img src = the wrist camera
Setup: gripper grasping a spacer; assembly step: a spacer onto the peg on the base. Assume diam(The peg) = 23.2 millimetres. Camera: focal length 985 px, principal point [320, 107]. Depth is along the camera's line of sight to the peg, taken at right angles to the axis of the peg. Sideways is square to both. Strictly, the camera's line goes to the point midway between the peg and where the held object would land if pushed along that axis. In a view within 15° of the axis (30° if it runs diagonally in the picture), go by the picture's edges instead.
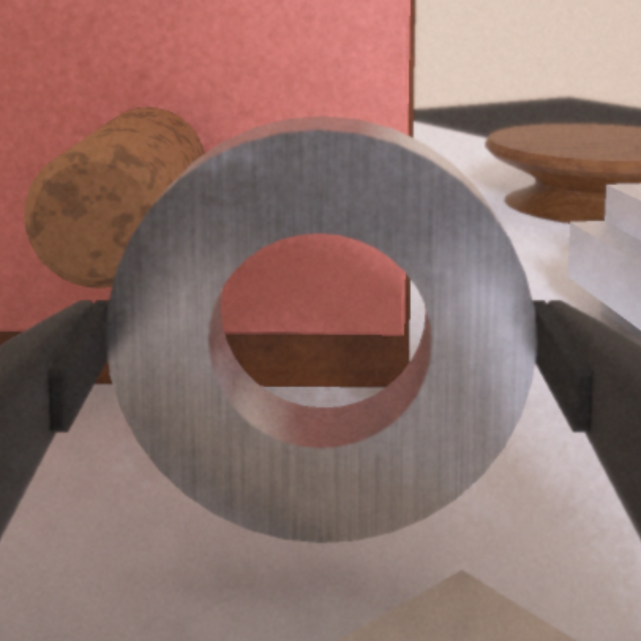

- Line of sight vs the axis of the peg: 20°
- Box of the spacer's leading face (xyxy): [128, 117, 519, 493]
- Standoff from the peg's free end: 9.2 mm
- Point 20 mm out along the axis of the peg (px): [58, 258]
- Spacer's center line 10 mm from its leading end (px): [320, 335]
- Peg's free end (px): [93, 221]
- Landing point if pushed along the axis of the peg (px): [323, 290]
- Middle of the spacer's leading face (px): [322, 310]
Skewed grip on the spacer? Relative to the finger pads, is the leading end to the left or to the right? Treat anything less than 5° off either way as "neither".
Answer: neither
